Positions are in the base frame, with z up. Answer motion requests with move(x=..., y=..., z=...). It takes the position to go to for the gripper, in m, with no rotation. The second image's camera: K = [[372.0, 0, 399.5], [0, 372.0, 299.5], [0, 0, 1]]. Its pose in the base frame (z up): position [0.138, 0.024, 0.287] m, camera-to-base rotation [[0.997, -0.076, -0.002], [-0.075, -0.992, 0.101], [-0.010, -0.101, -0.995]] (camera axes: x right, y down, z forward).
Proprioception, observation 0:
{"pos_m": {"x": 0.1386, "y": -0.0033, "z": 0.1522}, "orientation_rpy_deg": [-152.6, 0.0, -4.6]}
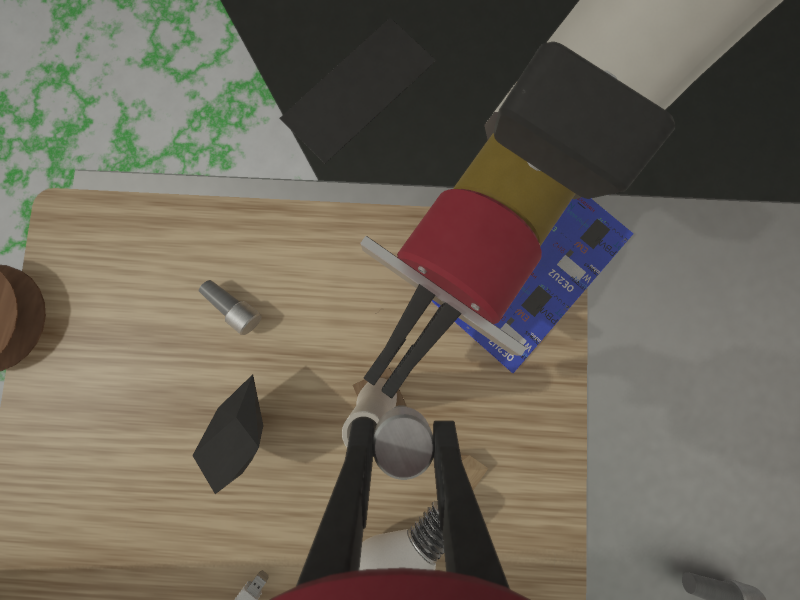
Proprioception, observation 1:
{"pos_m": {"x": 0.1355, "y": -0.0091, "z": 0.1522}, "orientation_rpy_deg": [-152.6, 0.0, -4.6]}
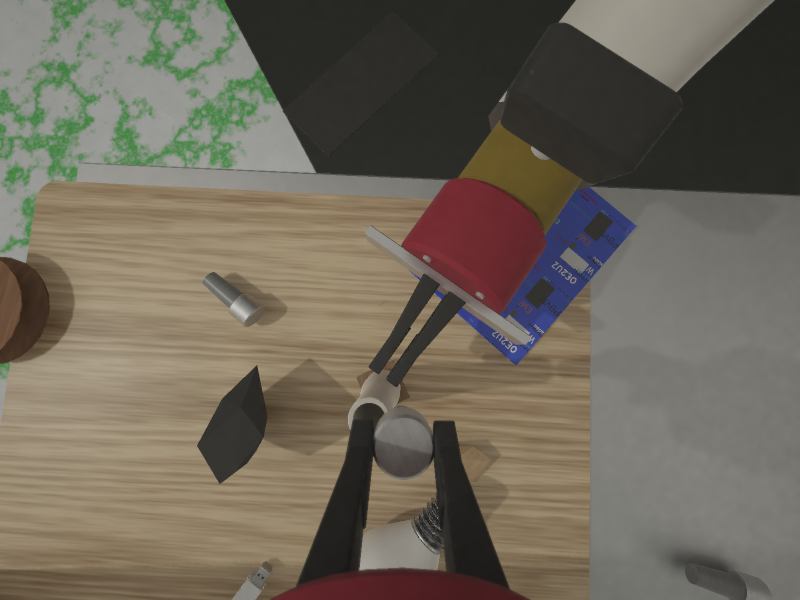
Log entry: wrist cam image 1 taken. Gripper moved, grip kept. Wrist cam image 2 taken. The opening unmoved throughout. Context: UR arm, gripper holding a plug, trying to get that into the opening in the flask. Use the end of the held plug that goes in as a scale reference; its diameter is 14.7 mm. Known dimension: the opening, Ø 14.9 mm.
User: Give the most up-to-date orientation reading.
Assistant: [-152.6, 0.0, -4.6]

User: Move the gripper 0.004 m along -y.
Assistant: move(x=0.1355, y=-0.0131, z=0.1522)
